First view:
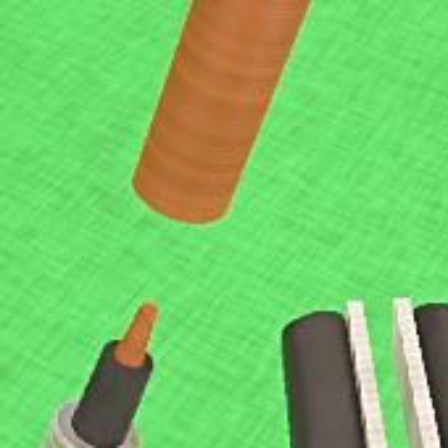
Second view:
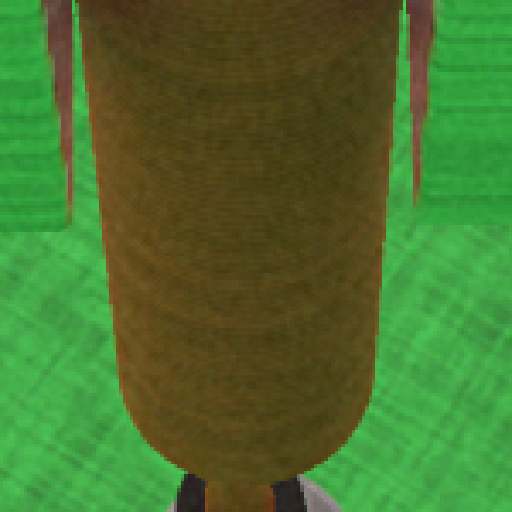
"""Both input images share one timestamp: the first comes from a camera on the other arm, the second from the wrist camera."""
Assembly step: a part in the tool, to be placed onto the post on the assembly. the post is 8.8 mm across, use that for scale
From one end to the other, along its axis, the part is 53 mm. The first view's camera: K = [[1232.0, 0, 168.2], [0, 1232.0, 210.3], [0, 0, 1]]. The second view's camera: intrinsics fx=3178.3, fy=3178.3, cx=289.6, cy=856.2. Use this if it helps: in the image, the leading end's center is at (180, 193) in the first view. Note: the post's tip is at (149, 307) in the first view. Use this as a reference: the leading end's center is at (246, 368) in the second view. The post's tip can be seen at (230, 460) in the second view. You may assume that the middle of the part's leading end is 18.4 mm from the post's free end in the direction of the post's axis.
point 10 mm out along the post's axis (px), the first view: (173, 250)
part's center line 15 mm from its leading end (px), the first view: (213, 101)
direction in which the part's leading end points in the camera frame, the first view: [-0.28, 0.78, 0.56]
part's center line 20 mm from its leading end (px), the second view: (243, 190)
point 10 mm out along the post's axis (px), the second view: (218, 406)
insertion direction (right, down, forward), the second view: [0.05, 0.18, 0.98]
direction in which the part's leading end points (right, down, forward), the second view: [0.00, 0.27, 0.96]
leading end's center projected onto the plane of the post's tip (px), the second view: (265, 470)
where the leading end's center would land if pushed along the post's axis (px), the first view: (135, 300)
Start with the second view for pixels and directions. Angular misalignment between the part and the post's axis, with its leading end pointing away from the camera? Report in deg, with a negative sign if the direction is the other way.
-5
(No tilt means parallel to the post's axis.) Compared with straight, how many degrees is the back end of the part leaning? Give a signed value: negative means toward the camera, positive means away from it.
+5°
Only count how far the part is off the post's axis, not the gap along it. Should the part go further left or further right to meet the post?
left
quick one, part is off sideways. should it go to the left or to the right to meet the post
to the left
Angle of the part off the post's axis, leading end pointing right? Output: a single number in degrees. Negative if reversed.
-4
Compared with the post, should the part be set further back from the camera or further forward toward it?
Further back
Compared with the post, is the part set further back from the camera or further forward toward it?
Further forward
